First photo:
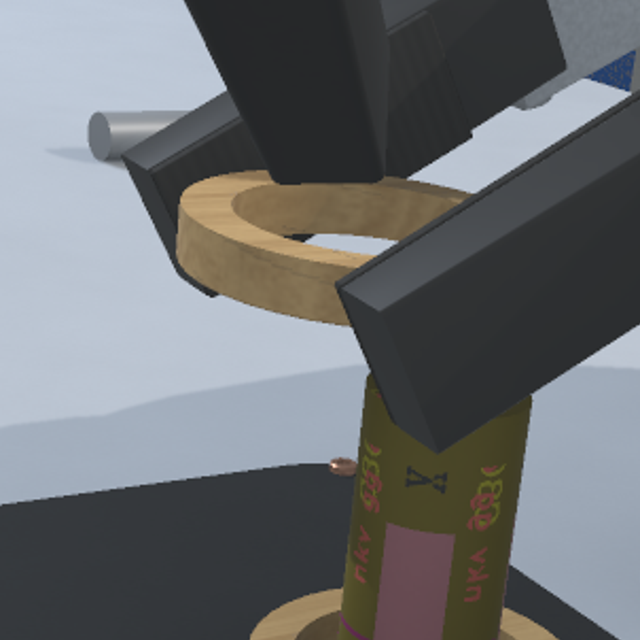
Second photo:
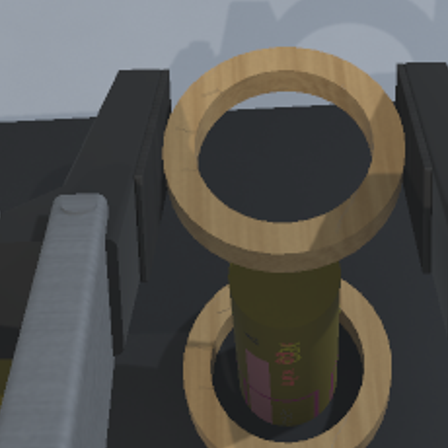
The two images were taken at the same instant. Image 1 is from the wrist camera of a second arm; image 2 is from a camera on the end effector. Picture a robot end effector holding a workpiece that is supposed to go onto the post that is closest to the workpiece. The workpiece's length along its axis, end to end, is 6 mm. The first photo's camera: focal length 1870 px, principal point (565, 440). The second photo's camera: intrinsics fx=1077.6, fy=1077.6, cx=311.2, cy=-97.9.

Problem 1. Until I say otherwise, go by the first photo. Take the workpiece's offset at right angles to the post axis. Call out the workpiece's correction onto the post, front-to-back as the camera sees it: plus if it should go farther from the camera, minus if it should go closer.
+7 mm
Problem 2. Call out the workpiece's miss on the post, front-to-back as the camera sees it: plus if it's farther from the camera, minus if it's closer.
-7 mm
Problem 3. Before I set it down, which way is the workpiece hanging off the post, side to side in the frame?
Left
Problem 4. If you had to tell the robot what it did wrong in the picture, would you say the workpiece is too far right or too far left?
I'd say it's too far left.
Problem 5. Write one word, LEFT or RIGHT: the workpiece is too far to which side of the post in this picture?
LEFT
